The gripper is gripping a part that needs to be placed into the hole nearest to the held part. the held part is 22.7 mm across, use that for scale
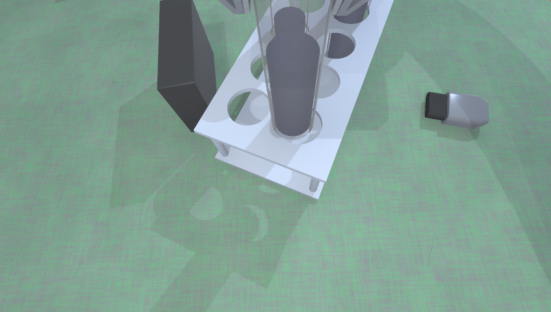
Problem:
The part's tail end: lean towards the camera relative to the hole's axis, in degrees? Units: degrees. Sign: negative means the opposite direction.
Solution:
0

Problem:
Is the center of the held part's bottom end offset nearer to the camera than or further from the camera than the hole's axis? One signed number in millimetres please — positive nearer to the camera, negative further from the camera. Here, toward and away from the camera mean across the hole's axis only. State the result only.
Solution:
-0.9

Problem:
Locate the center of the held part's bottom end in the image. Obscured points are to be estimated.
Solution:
(292, 121)

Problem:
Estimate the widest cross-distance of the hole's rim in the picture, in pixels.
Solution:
46

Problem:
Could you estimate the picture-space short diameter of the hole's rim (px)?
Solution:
40

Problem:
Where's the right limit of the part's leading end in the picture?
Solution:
(311, 122)

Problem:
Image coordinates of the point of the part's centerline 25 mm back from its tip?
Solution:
(292, 94)

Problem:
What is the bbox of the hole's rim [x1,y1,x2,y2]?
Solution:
[276, 104, 322, 144]

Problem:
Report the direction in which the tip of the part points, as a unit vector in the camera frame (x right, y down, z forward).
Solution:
[0.06, 0.38, 0.92]

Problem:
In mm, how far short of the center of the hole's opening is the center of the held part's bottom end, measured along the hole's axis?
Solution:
0.1 mm

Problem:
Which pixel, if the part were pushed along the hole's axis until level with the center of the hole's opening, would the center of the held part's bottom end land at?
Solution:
(292, 122)

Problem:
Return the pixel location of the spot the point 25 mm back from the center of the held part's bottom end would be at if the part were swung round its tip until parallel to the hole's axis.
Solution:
(292, 94)

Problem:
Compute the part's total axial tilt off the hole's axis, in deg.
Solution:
0

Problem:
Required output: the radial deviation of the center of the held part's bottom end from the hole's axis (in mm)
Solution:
3.6
